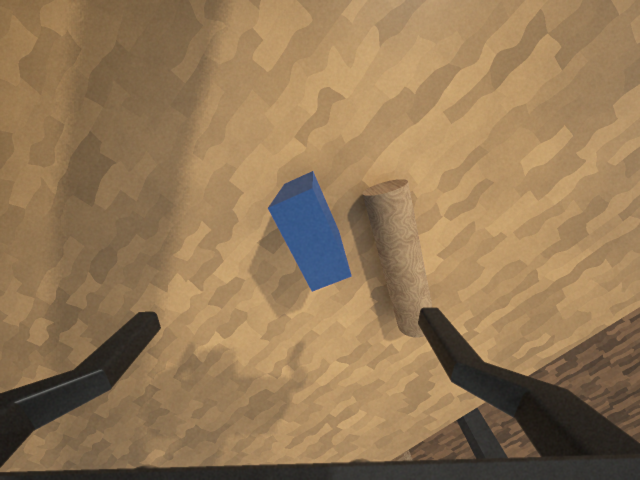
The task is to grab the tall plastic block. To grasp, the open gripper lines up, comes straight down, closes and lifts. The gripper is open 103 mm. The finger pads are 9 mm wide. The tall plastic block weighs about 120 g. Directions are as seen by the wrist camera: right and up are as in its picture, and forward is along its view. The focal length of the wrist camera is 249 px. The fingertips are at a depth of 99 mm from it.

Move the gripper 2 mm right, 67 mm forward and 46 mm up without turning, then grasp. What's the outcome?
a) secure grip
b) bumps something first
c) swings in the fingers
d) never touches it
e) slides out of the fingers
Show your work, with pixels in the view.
Open fingertips: (227, 217) and (382, 216)
Their height above the table: 59 mm
Way in: clear.
The fingers overlap it by 25 mm from their tips.
Width at the pads: 32 mm
Once gripped, the pads press on it about 20° from head-on.
Weight: about 120 g
Center of mass: (312, 222), 10 mm horizontally from the middle of where it's gripped
The pads can hold that.
Answer: a
